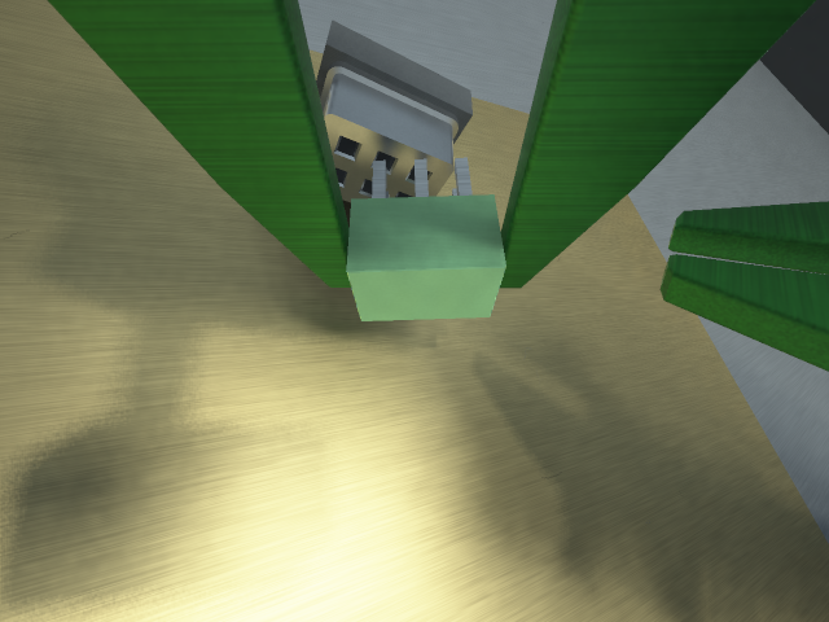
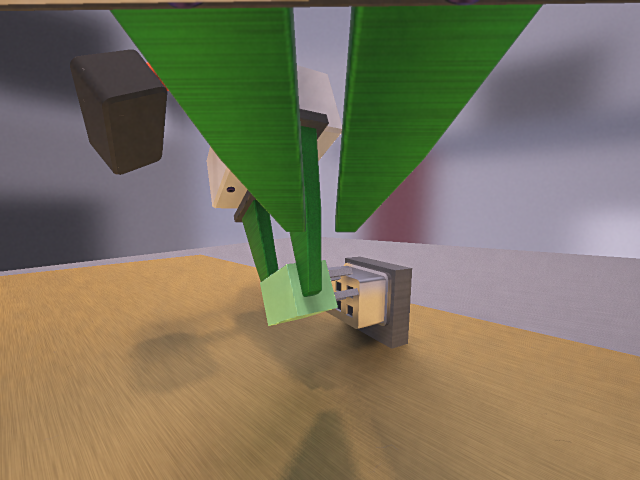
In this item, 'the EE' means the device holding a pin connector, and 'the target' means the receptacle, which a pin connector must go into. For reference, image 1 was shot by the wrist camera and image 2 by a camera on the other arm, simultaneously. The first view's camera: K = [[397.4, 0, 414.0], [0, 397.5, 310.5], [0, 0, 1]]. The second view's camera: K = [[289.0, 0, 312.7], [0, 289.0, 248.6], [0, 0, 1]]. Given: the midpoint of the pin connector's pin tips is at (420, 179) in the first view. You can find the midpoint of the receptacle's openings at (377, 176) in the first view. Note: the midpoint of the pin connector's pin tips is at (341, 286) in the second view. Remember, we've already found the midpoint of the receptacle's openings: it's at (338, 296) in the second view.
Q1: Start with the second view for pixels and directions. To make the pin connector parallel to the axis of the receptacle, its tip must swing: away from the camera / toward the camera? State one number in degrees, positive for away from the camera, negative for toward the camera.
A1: -3.0

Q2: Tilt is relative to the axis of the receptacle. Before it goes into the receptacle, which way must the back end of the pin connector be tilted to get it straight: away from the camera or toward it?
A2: The back end must be tilted 3.0° away from the camera.

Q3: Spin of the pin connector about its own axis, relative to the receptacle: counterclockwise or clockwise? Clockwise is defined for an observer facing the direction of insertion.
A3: Counterclockwise

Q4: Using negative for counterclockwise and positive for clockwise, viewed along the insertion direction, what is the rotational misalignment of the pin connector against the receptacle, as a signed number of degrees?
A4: -26.4°

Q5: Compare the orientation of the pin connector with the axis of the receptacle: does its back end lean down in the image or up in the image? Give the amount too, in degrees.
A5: 1.2 degrees down

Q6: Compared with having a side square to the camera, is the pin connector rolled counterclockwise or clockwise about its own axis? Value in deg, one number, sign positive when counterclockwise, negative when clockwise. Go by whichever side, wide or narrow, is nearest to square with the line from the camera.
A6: 7.5

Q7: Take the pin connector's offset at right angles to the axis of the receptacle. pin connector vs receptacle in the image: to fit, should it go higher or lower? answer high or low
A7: low

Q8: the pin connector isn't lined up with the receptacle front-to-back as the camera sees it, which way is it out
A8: forward, toward the camera

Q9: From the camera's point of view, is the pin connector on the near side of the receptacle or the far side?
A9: The near side.

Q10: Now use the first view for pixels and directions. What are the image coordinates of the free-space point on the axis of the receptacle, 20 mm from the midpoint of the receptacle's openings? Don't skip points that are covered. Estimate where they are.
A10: (373, 222)

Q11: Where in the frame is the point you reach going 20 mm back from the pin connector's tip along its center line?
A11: (422, 229)

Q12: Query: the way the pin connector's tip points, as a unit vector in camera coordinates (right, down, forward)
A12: [-0.03, -0.87, 0.48]

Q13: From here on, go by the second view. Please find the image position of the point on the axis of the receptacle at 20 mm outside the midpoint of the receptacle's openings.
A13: (311, 300)

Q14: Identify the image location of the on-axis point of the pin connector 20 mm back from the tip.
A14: (313, 291)

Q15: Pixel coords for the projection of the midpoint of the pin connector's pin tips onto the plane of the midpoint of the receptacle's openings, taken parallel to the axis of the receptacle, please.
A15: (348, 285)

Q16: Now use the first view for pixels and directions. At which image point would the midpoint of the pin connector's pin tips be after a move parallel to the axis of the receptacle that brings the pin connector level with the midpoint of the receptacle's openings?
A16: (420, 167)

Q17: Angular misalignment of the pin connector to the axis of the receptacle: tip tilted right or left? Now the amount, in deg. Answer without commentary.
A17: 2.9 degrees left

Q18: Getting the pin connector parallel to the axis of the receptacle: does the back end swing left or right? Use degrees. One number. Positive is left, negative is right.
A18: 2.9

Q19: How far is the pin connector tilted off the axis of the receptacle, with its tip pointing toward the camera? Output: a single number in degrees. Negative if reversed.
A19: 1.3
